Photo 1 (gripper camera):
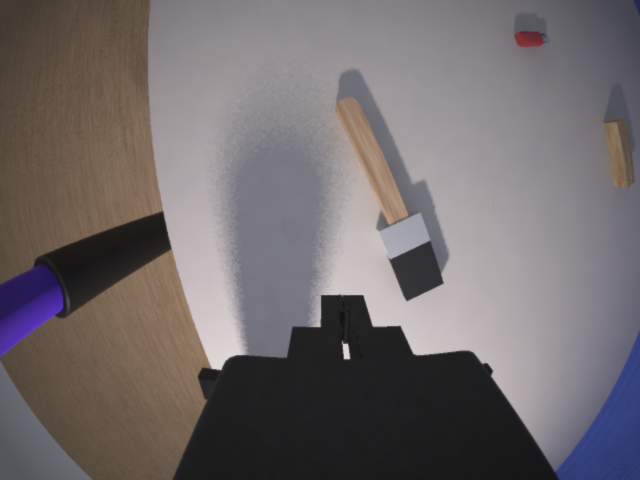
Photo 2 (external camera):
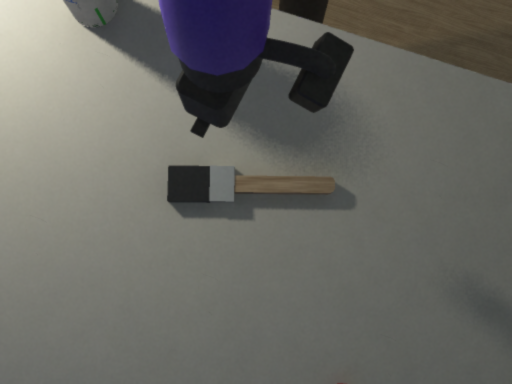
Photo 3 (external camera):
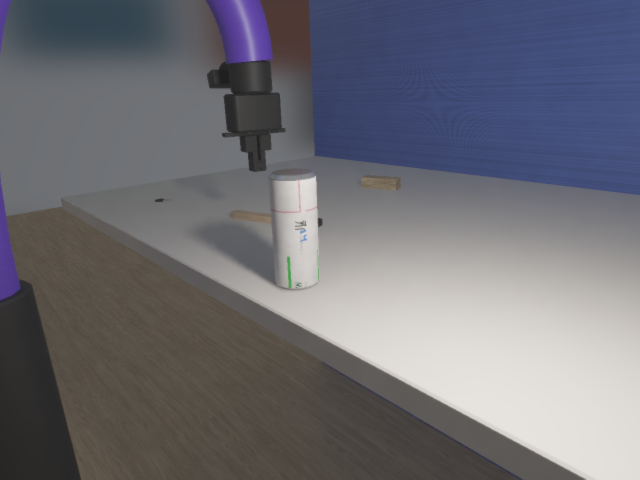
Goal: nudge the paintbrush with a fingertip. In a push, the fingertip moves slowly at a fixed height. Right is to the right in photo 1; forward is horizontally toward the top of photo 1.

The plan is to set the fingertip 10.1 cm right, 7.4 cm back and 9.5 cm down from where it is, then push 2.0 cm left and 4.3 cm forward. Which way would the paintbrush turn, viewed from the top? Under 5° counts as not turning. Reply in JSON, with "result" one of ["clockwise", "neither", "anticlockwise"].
{"result": "neither"}
